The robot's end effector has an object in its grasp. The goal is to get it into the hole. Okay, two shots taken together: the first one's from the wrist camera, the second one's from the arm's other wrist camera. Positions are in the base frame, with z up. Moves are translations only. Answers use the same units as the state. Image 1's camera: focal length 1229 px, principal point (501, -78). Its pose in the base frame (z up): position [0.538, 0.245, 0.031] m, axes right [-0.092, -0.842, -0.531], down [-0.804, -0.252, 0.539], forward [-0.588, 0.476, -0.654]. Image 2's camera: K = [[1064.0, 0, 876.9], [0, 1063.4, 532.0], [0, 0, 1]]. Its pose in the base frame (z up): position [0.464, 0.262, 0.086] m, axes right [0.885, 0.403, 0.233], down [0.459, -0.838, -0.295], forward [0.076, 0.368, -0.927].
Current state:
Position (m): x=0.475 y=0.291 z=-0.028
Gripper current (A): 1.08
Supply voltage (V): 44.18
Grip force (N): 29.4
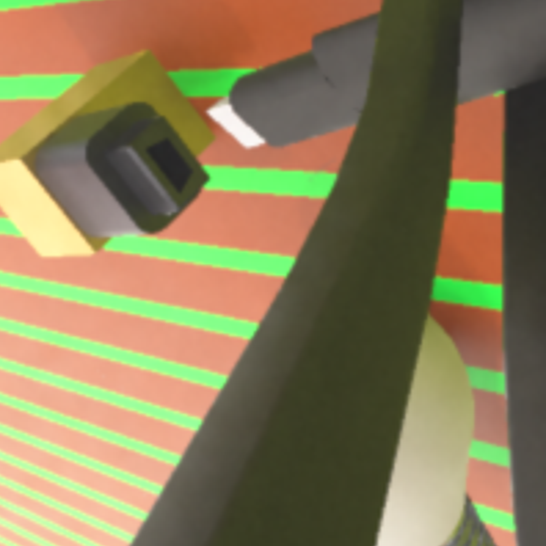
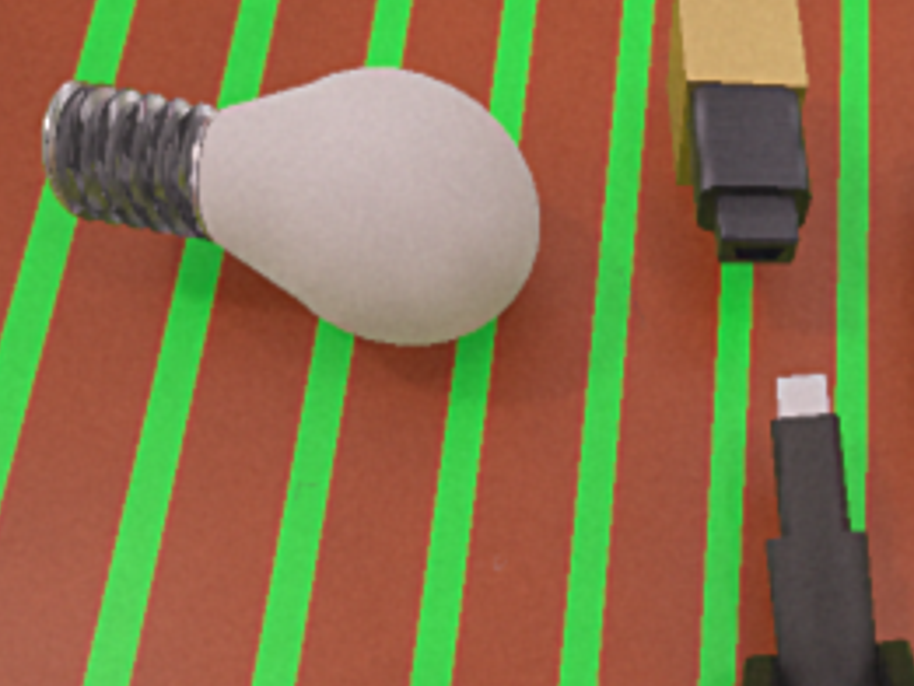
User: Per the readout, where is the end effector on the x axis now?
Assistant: 0.475

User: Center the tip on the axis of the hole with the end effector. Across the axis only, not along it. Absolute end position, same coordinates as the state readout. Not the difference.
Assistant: x=0.472 y=0.289 z=-0.028
